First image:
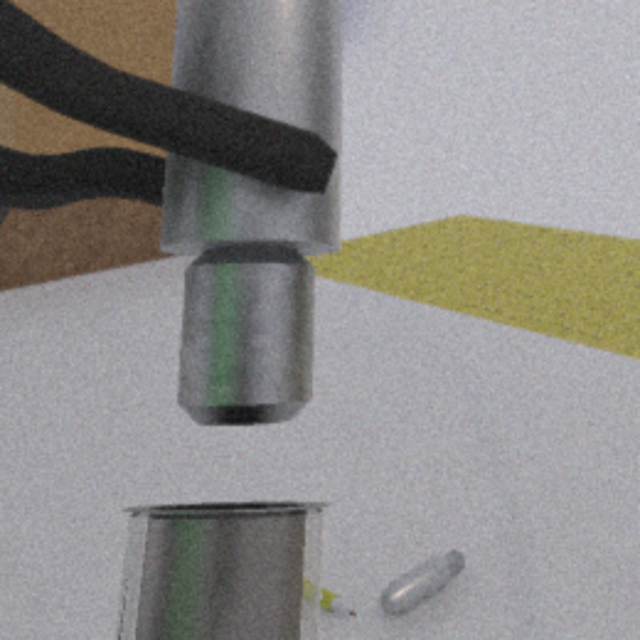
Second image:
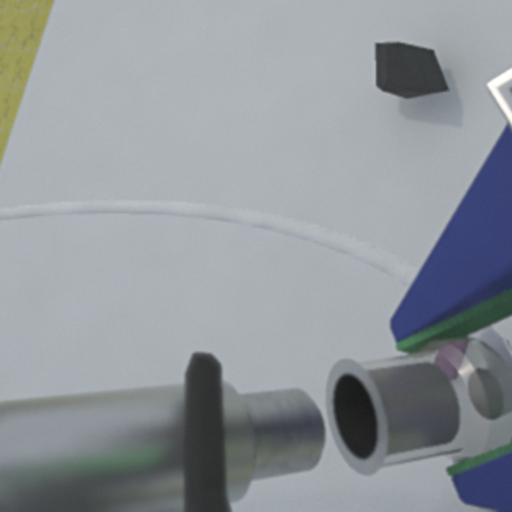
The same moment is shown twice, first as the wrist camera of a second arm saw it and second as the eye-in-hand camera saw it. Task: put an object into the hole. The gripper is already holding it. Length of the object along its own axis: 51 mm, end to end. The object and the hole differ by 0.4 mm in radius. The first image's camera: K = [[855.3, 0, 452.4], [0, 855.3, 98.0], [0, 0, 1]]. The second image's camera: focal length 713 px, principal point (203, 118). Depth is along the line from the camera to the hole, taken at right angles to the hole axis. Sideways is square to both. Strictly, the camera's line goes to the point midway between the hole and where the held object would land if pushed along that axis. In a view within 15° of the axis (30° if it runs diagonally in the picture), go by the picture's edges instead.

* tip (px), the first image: (245, 421)
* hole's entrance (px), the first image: (229, 507)
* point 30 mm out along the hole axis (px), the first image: (259, 139)
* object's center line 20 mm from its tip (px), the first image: (254, 181)
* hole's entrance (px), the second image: (354, 415)
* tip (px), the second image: (309, 427)
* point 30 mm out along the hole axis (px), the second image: (155, 448)
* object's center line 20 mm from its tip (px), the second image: (184, 445)
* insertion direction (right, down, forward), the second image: [0.93, 0.01, 0.37]
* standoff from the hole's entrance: 6.2 mm
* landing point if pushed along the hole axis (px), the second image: (346, 421)
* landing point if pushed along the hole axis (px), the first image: (238, 505)
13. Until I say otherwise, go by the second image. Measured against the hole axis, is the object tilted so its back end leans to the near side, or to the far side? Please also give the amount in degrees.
near side, 7 degrees
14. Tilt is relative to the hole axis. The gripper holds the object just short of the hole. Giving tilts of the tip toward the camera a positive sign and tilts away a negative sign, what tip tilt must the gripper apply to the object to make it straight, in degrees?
+7°
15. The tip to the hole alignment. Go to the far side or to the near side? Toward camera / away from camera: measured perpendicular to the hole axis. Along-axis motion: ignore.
near side
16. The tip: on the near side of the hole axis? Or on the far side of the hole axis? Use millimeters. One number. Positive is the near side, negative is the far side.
-2.5
